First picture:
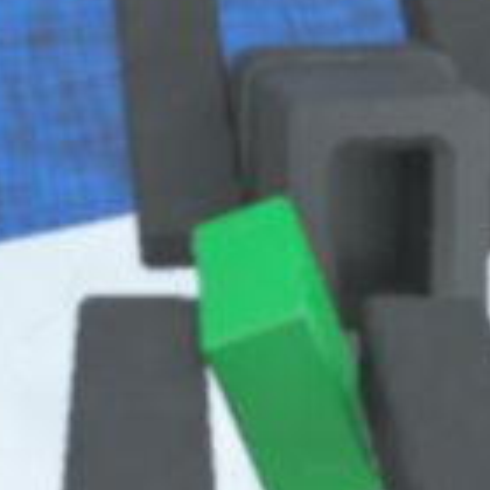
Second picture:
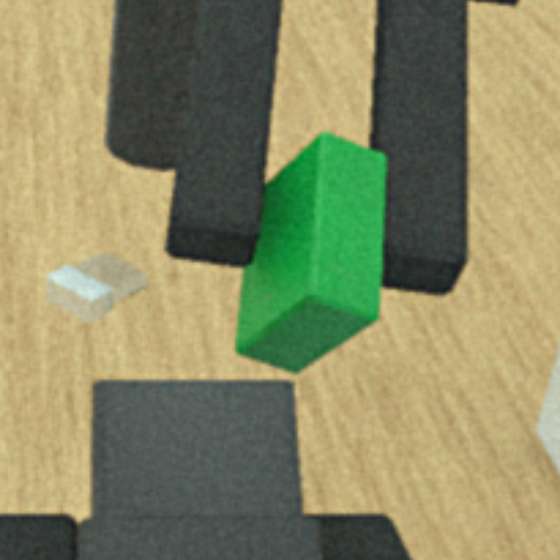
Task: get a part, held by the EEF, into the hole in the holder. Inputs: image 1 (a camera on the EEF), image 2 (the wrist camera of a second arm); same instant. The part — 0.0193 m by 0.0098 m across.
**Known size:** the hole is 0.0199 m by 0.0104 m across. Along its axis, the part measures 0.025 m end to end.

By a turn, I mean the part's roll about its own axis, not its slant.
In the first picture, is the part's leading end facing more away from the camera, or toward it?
Away
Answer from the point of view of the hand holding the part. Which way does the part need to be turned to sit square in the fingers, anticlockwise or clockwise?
Clockwise
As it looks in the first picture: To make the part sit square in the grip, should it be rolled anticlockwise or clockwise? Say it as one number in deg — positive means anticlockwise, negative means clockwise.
-22
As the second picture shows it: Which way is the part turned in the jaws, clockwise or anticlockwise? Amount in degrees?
22° clockwise
